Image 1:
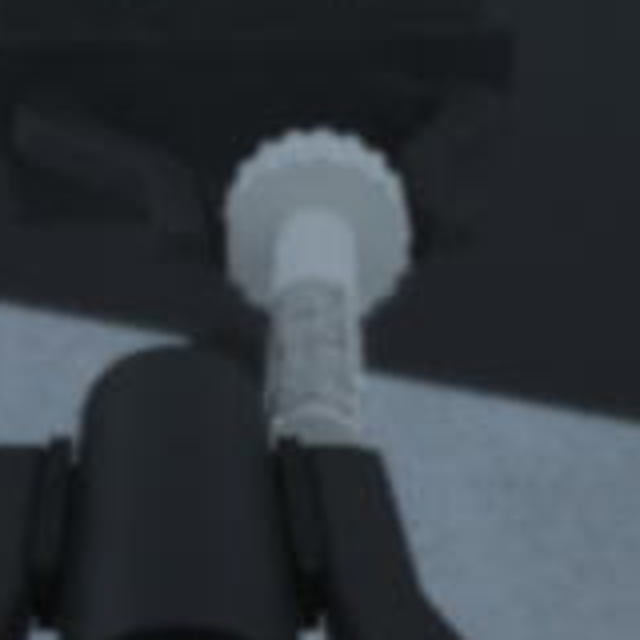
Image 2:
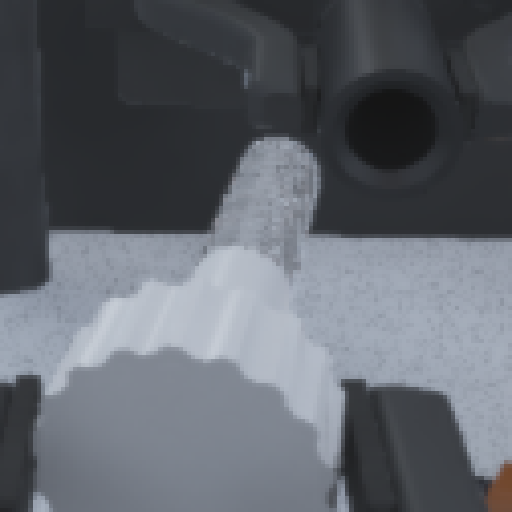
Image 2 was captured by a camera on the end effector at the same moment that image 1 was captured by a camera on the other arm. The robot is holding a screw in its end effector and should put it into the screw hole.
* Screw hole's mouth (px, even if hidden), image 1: (173, 426)
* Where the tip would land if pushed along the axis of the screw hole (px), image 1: (316, 470)
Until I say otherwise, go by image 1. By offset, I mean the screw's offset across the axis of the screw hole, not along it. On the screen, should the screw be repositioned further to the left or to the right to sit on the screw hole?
It should be repositioned further to the left.
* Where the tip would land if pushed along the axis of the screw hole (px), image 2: (279, 167)
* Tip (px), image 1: (313, 456)
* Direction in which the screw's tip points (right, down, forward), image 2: [0.22, -0.38, 0.90]
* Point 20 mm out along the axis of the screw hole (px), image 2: (407, 211)
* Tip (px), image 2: (279, 174)
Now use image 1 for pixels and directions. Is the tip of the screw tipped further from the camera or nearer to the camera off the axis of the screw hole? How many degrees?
Nearer, 1.1°
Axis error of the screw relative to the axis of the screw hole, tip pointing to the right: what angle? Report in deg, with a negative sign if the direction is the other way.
-7.1
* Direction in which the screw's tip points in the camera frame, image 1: [-0.13, 0.38, -0.92]
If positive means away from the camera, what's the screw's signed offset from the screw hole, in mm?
+6.3 mm
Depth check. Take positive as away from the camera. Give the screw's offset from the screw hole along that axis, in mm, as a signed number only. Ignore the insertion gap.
+6.3
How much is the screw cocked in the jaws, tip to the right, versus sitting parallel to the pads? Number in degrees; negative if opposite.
-12.1
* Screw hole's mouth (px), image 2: (392, 135)
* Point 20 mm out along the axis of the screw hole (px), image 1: (170, 317)
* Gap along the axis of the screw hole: 2.1 mm
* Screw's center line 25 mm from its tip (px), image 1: (314, 325)
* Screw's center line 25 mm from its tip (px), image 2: (244, 278)
